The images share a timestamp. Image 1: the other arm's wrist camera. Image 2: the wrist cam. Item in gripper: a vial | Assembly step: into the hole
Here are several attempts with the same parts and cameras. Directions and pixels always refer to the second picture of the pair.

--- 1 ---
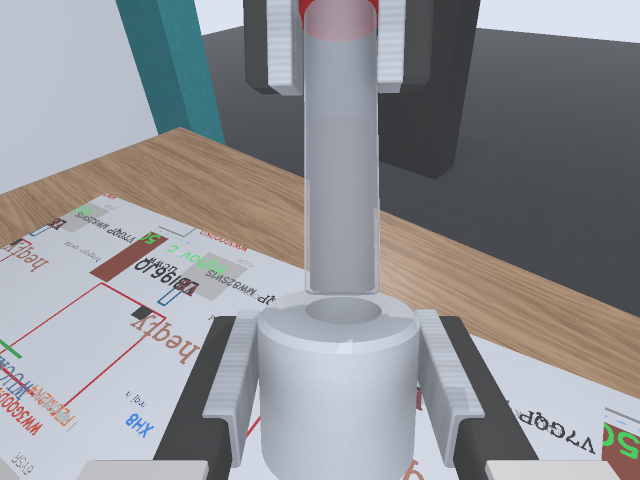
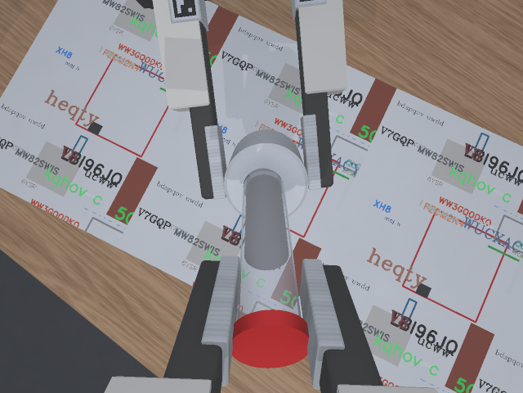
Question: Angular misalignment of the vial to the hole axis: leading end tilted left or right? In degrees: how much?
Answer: 2.3° left
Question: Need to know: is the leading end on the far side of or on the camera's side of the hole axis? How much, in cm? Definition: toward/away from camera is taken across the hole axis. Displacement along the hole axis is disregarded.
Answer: 0.25 cm to the camera's side
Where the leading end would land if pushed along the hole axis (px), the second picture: x=263, y=183

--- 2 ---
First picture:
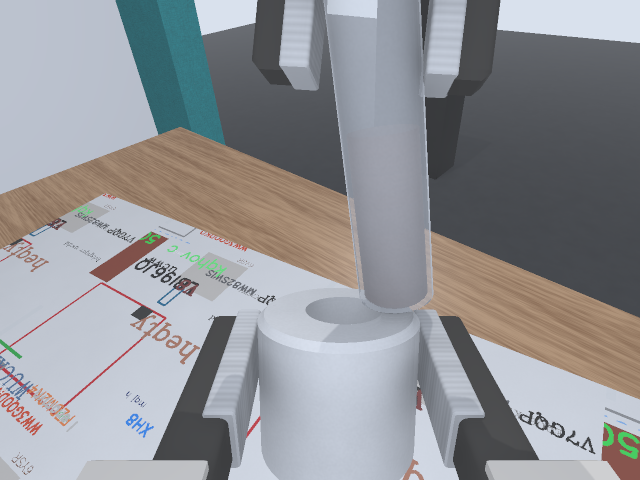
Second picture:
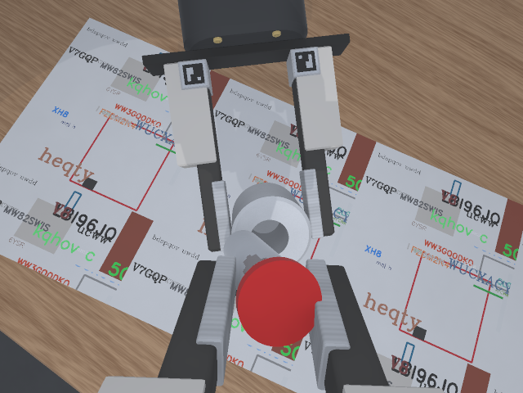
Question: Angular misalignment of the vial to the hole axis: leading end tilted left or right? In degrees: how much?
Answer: 8.2° left
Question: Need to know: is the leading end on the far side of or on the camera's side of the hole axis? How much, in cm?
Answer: 0.27 cm to the far side
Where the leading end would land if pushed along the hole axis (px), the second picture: x=242, y=246
